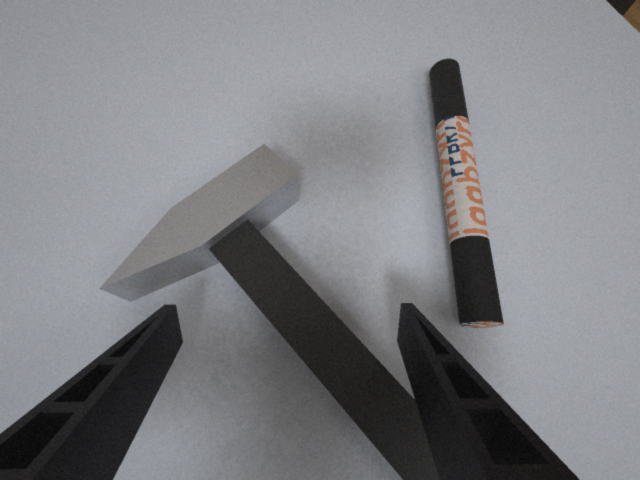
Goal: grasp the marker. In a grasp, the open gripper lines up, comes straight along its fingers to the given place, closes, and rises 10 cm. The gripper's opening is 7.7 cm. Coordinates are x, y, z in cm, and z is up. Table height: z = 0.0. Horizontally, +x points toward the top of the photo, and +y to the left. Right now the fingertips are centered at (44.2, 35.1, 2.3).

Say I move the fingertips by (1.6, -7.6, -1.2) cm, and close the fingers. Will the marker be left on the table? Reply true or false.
false
